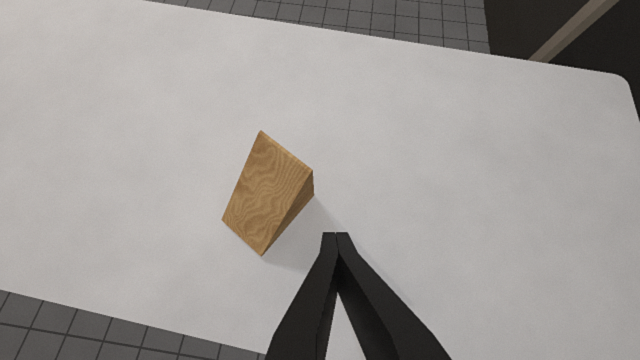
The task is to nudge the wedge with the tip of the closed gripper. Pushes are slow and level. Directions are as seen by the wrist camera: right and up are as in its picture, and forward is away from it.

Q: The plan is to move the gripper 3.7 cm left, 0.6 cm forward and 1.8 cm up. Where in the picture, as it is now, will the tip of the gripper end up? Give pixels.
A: [275, 218]

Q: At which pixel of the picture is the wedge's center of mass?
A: [272, 192]

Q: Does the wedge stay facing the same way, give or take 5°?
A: No.

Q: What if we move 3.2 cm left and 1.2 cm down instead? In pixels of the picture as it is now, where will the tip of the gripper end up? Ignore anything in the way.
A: [281, 270]

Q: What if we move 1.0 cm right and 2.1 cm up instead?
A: [351, 215]

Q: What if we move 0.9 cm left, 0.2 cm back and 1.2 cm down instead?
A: [319, 271]
